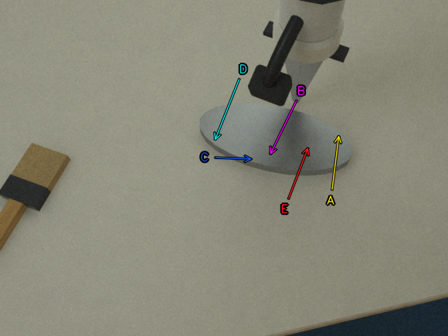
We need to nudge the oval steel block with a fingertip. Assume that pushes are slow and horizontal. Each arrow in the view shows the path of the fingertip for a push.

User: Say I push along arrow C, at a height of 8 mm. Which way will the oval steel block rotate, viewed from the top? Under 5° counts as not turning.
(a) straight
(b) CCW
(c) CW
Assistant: a
